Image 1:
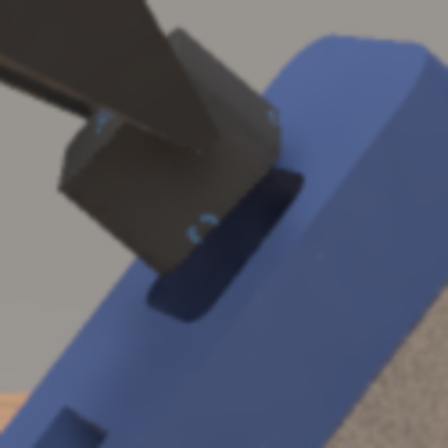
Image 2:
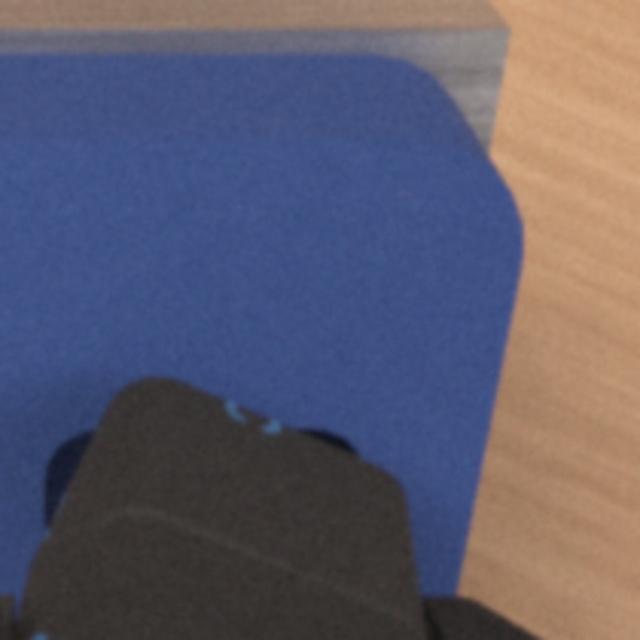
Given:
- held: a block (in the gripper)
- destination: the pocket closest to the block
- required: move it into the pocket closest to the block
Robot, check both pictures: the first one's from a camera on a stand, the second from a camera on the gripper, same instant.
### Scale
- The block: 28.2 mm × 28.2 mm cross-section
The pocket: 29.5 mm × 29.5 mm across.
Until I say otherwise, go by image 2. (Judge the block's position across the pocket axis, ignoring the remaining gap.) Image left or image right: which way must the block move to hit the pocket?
Image left
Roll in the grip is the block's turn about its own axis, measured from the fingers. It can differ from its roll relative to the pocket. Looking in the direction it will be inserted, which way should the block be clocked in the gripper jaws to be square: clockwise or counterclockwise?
Counterclockwise
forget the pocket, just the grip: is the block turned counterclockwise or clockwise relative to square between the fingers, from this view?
clockwise
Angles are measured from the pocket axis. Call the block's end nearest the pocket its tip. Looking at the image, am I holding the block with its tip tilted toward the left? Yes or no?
No
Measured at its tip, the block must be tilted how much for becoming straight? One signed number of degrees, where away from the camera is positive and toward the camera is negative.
-3°
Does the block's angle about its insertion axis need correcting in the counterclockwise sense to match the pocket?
Yes.
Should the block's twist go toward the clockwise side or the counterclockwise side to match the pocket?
counterclockwise
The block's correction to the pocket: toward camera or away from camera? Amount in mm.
Away from camera, 5.5 mm.
